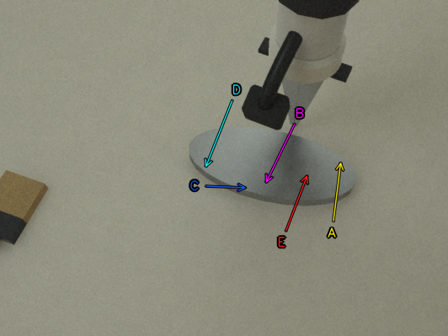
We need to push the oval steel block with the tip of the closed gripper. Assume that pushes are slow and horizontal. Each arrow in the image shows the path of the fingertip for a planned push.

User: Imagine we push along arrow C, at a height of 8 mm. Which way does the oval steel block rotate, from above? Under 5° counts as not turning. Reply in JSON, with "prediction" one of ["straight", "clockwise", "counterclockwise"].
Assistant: {"prediction": "straight"}
